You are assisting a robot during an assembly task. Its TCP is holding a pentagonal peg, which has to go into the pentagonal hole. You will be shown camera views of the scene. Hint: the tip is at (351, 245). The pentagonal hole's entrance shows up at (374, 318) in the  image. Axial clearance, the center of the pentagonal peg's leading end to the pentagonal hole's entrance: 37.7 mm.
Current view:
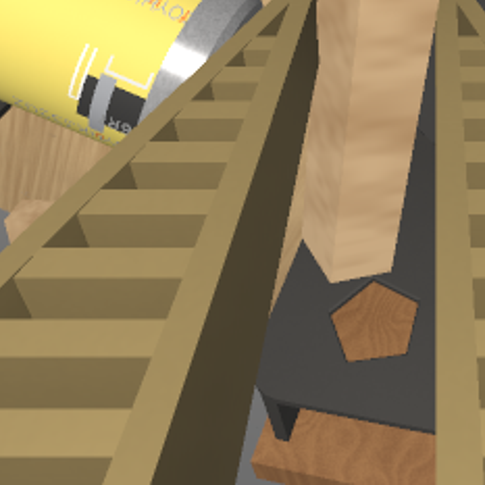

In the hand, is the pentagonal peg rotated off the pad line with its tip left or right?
Left

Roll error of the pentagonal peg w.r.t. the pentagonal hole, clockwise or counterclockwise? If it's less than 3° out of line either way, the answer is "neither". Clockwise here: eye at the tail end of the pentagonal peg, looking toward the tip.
Counterclockwise

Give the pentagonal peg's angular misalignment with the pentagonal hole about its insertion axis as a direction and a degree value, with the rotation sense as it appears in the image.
anticlockwise 11 deg

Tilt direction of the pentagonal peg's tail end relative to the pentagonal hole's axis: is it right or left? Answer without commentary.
Right

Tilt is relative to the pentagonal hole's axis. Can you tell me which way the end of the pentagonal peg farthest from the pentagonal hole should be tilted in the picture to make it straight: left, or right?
Left

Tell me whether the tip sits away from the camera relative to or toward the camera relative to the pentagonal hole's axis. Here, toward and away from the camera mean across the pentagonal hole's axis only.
Toward

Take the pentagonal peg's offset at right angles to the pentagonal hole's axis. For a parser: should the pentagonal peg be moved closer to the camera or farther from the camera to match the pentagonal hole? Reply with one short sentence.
It should be moved farther from the camera.

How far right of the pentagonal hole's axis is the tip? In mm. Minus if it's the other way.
-2.2

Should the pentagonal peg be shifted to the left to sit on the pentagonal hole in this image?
No

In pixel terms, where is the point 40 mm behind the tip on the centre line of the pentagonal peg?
(374, 66)

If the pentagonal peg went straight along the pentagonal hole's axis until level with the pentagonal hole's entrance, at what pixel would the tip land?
(371, 364)
